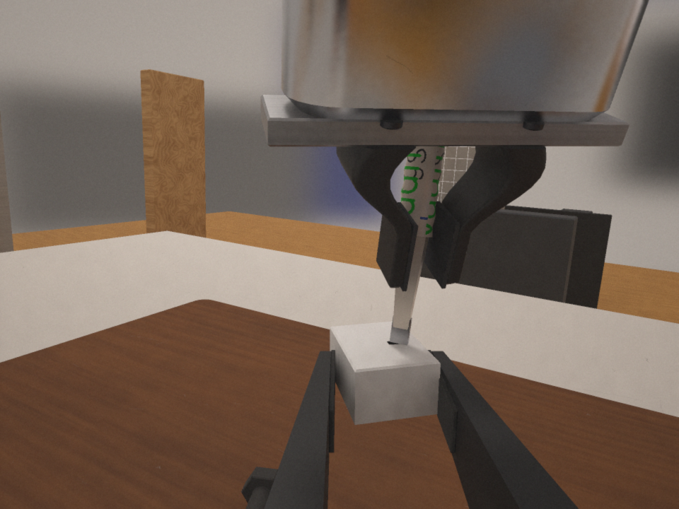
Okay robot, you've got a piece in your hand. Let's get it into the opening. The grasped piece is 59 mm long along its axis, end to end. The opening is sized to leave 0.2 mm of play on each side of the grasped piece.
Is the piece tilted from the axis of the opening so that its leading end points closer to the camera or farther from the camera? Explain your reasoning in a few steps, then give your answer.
If it were straight, the piece would be seen about 67° from end-on
It's seen about 73° from end-on
Its rear end leans 73 - 67 = 6° farther from the camera, so its leading end points closer to the camera
Answer: Closer

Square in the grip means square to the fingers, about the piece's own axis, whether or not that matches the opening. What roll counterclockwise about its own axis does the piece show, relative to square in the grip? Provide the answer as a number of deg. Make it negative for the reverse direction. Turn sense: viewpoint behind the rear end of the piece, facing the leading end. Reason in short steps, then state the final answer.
Across its leading end, its midline runs from [389, 340] to [408, 344]
Square in the fingers, that would run from [390, 342] to [407, 342]
So it's rolled about 30° clockwise
Answer: -30

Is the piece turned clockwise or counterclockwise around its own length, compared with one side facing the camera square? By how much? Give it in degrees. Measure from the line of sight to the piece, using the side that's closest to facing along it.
Clockwise, 8°

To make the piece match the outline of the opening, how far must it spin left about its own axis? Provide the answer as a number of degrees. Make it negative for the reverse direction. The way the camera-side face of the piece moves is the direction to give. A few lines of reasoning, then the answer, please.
Across its leading end, its midline runs from [389, 340] to [408, 344]
Matched to the opening, that would run from [390, 342] to [407, 342]
So it's rolled about 31° left
Answer: -31

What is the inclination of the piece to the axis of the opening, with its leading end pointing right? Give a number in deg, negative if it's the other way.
-6

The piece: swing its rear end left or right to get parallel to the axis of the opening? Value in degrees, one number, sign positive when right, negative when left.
-6
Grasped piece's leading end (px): [399, 342]
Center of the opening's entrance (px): [397, 342]
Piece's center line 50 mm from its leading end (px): [422, 173]
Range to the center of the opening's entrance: 14.7 cm
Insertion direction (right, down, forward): [0.00, 0.98, 0.22]
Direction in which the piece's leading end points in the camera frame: [-0.12, 0.98, 0.14]
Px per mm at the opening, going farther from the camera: 1.3
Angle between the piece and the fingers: 24°

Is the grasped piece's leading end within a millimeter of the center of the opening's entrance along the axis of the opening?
Yes
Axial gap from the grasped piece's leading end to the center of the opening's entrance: 0.7 mm
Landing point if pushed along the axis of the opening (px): [398, 344]
